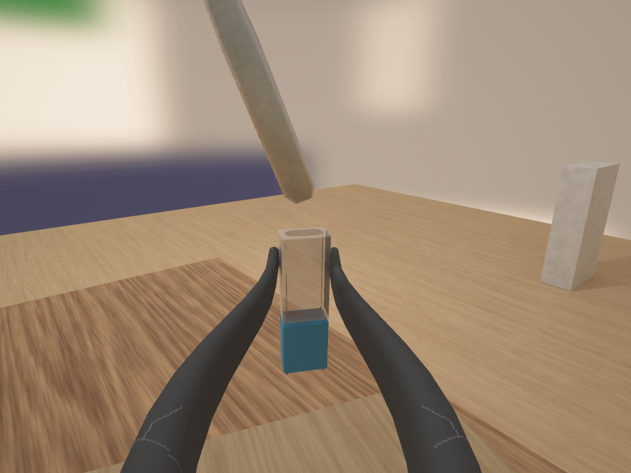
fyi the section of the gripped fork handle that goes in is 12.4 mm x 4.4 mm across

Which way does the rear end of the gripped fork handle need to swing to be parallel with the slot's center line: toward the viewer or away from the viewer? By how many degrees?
away, 1°
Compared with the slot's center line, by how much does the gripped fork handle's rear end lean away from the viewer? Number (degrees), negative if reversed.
-1
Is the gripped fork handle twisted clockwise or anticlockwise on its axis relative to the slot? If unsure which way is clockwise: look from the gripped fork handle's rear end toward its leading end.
clockwise
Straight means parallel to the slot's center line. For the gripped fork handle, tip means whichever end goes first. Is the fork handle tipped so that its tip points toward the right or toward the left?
Its tip points toward the right.
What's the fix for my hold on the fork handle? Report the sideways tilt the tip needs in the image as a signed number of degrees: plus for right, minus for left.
-22°
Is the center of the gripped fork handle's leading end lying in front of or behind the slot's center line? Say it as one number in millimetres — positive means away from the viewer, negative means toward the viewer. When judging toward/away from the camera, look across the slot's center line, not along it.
1.8
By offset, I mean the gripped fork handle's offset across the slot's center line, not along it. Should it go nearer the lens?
Yes
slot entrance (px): (304, 232)
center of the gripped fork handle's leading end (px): (303, 199)
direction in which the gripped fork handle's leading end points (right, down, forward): [0.35, 0.86, 0.38]
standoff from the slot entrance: 12.3 mm
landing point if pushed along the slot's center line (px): (303, 230)
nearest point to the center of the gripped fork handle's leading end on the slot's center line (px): (304, 201)
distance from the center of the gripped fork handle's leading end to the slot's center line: 1.8 mm
